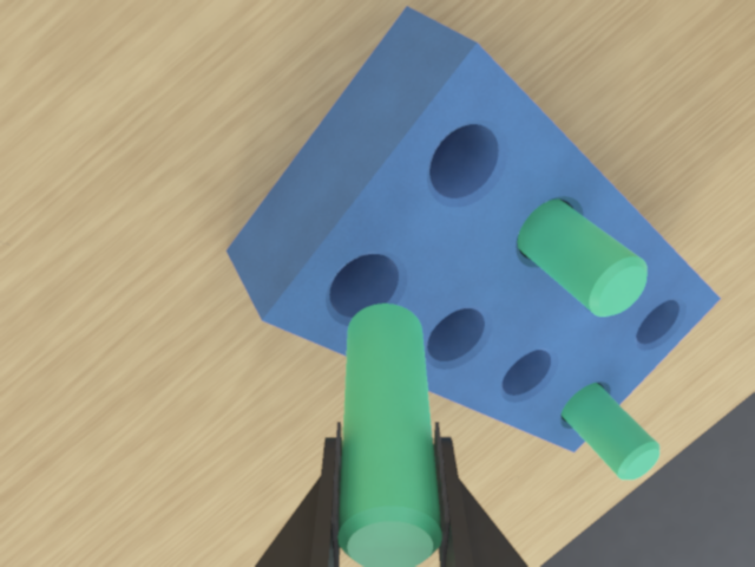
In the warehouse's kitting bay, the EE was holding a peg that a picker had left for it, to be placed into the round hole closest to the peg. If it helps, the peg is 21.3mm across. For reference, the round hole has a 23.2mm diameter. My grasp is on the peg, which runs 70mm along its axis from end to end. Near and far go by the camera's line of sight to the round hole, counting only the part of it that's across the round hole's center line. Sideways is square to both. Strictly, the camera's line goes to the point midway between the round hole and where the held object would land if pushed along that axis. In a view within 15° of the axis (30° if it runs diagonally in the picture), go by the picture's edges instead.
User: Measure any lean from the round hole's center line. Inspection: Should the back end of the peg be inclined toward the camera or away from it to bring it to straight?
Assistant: The back end should be inclined 13° away from the camera.

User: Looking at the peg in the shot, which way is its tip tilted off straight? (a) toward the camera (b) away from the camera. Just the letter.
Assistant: b

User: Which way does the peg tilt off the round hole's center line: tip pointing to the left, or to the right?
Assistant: Right

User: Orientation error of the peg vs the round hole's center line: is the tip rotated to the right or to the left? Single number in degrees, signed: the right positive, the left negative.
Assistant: 21

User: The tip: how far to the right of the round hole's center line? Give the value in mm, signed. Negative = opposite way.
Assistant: -3

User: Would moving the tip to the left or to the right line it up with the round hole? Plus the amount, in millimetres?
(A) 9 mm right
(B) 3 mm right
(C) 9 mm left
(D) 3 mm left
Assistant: B

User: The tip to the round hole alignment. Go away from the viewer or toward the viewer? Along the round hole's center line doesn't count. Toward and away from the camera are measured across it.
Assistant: Toward

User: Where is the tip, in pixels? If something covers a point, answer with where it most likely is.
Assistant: (384, 329)

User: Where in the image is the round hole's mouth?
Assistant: (367, 290)

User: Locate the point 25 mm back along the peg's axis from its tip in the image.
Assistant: (386, 391)

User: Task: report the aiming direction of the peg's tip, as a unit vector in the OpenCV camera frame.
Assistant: [-0.01, -0.58, 0.82]

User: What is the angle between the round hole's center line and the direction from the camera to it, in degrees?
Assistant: 43

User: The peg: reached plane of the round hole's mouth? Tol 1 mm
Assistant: No

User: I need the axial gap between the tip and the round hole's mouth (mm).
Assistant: 16

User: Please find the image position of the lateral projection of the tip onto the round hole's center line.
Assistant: (391, 321)

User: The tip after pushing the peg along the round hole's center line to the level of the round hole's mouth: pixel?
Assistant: (361, 297)
